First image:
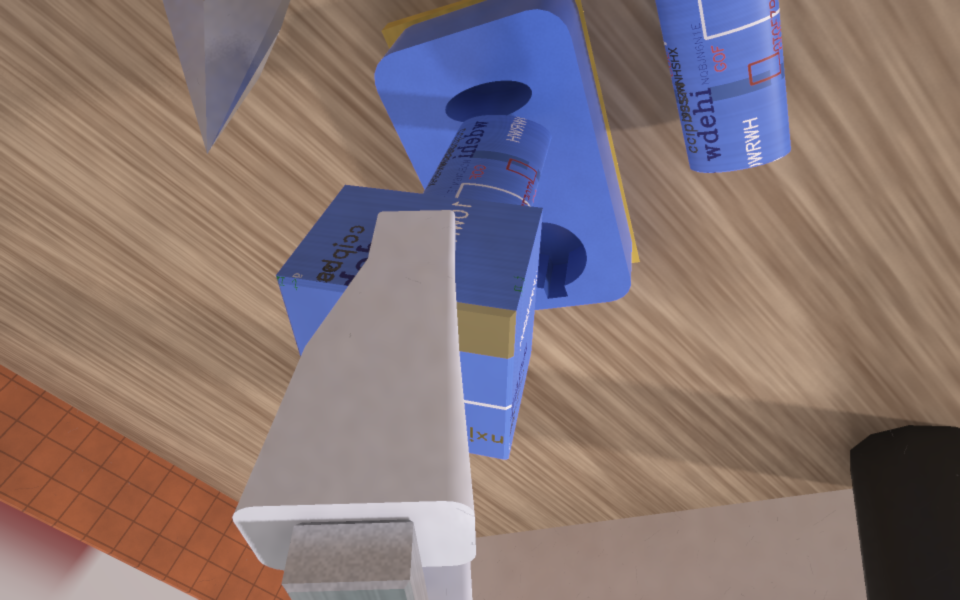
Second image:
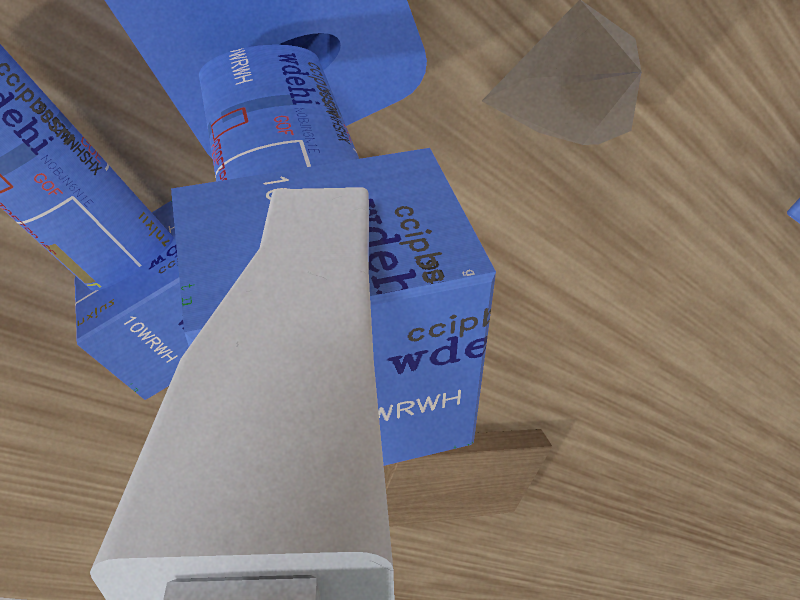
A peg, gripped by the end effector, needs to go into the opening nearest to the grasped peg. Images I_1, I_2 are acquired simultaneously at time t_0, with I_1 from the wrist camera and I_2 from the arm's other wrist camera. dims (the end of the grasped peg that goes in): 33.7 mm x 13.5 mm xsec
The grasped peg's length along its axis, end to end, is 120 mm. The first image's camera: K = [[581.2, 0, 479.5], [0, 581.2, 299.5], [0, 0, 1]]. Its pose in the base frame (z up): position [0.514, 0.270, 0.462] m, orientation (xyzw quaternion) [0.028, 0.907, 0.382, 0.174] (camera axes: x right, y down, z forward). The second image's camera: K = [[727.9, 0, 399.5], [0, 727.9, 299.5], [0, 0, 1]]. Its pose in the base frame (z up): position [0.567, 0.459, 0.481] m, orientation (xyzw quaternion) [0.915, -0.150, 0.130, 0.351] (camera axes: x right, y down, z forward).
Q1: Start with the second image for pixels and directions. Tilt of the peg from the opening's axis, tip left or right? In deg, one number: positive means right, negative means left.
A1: -1
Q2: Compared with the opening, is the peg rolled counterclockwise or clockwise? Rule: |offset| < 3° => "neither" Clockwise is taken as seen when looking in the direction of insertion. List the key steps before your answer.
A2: Across its tip, its midline runs from (204, 73) to (312, 59)
Matched to the opening, that would run from (211, 89) to (308, 43)
So it's rolled about 19° clockwise
Final answer: clockwise
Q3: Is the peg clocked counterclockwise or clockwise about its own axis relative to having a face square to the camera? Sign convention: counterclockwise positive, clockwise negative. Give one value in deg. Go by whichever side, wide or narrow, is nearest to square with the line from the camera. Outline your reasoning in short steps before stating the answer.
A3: Across its tip, its midline runs from (204, 73) to (312, 59)
Square to the camera, that would run from (206, 79) to (311, 53)
So it's rolled about 7° clockwise
Final answer: -7
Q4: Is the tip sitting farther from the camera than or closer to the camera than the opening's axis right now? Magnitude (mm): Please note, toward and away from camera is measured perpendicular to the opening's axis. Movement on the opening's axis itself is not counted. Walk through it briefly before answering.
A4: The second image: tip at (259, 66), opening at (287, 66)
The first image: tip at (505, 131), opening at (487, 102)
Let g be the gap along the axis, d the offset away from the second image's camera, and s the offset to the right in the second image
s ≈ -7.9 mm
In the second image it looks -2.1 mm out along the axis: 0.42 g + 0.91 d + 0.04 s = -2.1
In the first image it looks 6.7 mm out along the axis: 0.47 g - 0.77 d + 0.43 s = 6.7
Solving: g = 10.4 mm, d = -6.8 mm
Final answer: 6.8 mm closer
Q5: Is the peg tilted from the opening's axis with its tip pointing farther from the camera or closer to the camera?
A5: closer
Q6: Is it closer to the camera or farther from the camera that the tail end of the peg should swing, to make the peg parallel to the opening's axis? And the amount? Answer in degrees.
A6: 4° closer
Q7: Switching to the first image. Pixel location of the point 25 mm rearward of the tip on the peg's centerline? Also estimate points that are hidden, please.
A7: (491, 164)
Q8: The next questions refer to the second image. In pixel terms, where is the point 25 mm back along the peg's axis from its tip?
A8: (272, 112)
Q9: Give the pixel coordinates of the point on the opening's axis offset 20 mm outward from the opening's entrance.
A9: (297, 96)
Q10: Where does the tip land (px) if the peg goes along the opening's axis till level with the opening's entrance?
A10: (255, 51)
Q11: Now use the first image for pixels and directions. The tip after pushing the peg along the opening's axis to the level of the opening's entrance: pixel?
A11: (510, 118)
